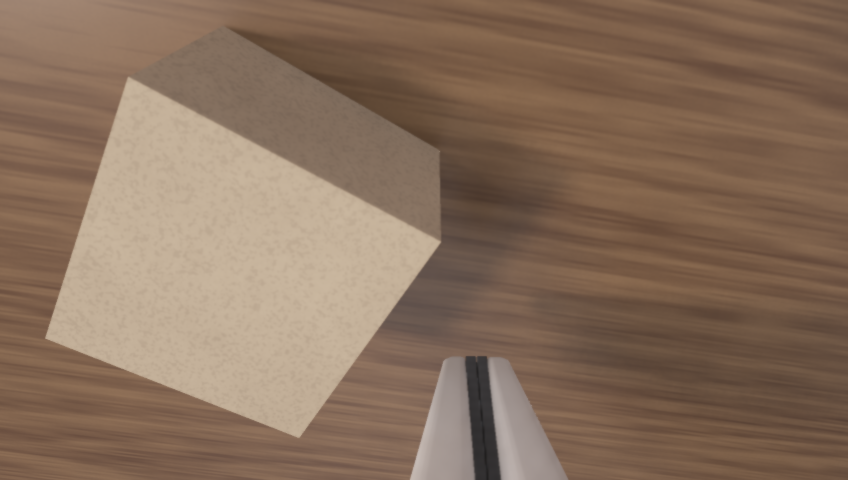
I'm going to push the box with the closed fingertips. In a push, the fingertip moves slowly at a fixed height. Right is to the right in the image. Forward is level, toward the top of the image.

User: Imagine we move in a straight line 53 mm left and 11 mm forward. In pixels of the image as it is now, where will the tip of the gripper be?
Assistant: [241, 324]

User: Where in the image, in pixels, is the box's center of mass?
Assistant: [261, 234]

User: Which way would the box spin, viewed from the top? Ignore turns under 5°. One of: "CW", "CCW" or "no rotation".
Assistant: CW

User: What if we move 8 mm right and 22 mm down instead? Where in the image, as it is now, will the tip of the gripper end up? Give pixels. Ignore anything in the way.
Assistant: [498, 308]
